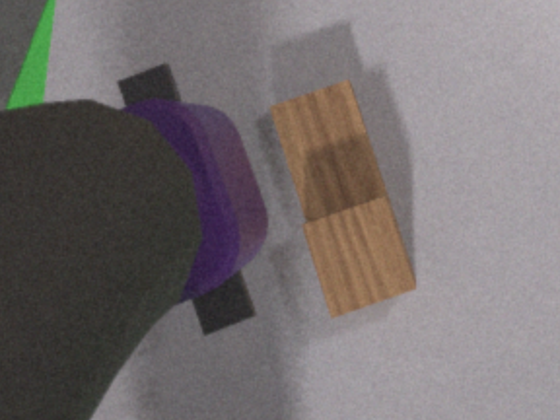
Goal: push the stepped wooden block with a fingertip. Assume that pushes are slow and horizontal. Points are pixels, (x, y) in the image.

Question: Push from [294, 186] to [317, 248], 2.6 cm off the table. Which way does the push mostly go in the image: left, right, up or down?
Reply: down

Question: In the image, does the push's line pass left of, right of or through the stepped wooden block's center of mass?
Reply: Left of it

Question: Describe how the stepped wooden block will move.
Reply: It slides, and turns counterclockwise by about 15° (seen from above).
